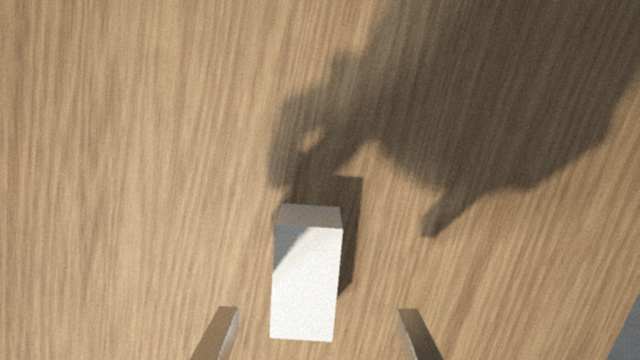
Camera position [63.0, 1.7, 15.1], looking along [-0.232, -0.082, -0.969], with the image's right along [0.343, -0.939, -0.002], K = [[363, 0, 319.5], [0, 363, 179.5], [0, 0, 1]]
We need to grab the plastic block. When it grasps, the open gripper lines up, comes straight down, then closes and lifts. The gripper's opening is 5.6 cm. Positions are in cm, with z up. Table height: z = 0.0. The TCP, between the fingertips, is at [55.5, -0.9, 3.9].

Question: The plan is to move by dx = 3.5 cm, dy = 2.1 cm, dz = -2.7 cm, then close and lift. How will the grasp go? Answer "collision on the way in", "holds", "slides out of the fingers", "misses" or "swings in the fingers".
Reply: misses

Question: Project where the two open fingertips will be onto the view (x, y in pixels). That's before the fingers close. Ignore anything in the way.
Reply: [230, 188] and [370, 189]
